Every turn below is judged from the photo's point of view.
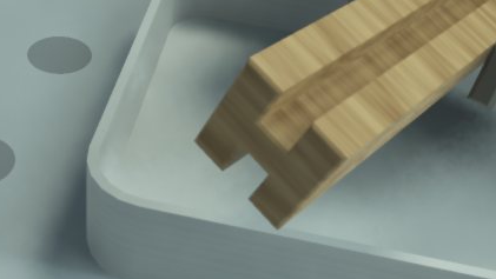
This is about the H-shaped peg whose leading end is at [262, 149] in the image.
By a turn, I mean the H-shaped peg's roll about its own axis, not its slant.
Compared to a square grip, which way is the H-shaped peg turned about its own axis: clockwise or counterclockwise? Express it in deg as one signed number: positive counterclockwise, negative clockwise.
-19
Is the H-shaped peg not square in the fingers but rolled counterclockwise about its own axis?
No
